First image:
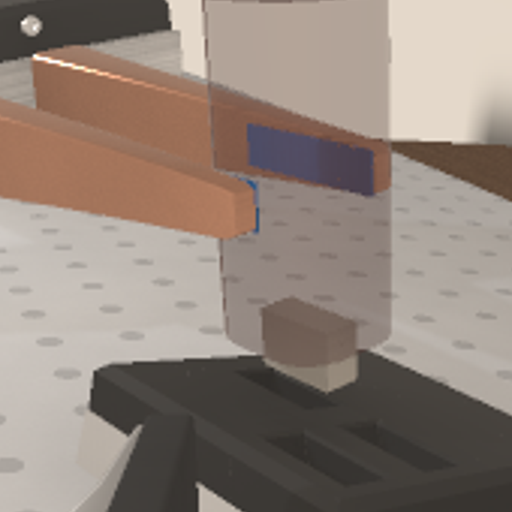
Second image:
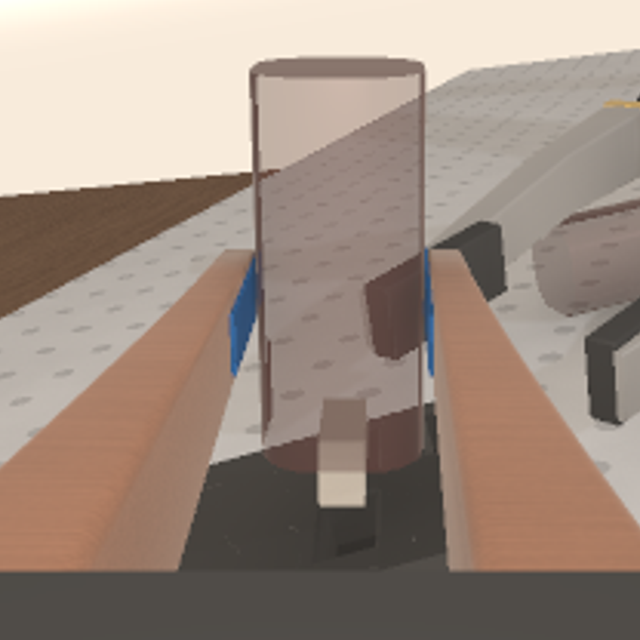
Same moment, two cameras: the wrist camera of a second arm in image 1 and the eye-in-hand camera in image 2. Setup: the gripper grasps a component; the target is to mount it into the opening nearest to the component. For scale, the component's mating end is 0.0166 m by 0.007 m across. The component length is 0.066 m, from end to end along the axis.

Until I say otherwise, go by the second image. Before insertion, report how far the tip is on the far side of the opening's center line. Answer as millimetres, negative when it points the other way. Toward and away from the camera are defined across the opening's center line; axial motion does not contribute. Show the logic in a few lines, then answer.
The second image: tip at (344, 482), opening at (347, 523)
The first image: tip at (310, 372), opening at (289, 387)
Let g be the gap along the axis, d the offset away from the second image's camera, and s the offset to the right in the second image
s ≈ 1.7 mm
In the second image it looks 6.3 mm out along the axis: 0.9 g + 0.43 d = 6.3
In the first image it looks 3.0 mm across the axis (right is positive): 0.83 d - 0.55 s = 3.0
Solving: g = 4.7 mm, d = 4.7 mm
So: 4.7
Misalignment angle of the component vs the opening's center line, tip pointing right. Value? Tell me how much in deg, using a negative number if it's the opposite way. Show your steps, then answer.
Tip at (344, 482)
50 mm back along its center line: (340, 175)
If it were straight, that would be at (243, 188)
The difference has a component of 94.6 px right
At about 6.73 px/mm, that's 94.6 / 6.73 = 14.1 mm
Its tail end leans asin(14.1 / 50) = 16° that way, so its tip points left
So: -16
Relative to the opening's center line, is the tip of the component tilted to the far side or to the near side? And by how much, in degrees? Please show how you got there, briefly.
If it were straight, the component would be seen about 67° from end-on
It's seen about 63° from end-on
Its tail end leans 67 - 63 = 4° to the near side, so its tip points to the far side
So: far side, 4 deg
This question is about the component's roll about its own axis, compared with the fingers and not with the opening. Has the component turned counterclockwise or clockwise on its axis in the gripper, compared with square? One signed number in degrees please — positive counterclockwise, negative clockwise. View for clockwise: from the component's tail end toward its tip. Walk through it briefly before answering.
Across its tip, its midline runs from (323, 482) to (365, 482)
Square in the fingers, that would run from (323, 482) to (365, 482)
So it's rolled about 0°
So: 0
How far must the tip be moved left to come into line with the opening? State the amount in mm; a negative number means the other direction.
1.7
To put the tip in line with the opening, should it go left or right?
left
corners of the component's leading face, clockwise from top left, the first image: (266, 364), (294, 353), (355, 380), (327, 392)
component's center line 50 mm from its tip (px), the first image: (298, 90)
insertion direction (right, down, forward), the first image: [-0.20, 0.92, 0.34]
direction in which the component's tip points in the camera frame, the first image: [0.04, 0.86, 0.51]
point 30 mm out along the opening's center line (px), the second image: (287, 350)
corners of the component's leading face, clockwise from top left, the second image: (325, 460), (366, 460), (364, 505), (320, 505)
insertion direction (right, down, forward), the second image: [0.29, 0.92, 0.25]
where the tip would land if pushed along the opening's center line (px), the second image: (352, 507)
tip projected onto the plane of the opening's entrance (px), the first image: (304, 397)
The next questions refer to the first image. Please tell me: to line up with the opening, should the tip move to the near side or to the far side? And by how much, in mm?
far side, 4.0 mm
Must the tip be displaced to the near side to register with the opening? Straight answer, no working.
no
